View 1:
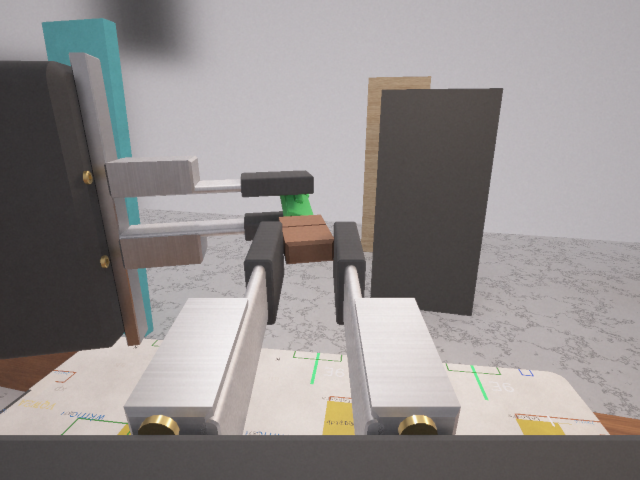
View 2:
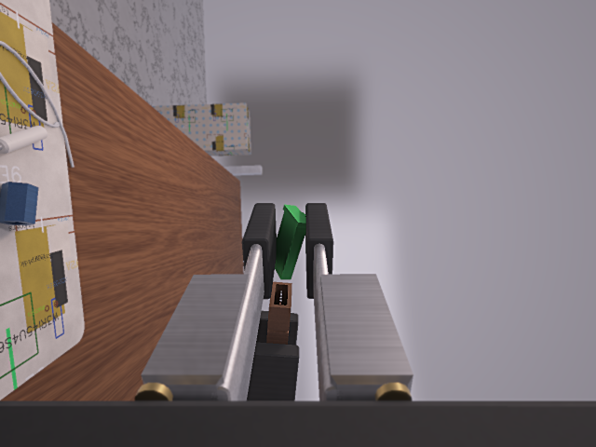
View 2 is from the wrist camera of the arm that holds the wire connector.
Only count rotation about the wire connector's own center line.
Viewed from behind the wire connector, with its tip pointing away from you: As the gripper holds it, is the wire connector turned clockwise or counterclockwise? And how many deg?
23° counterclockwise

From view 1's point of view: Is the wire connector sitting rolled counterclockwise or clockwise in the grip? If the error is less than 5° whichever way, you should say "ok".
clockwise
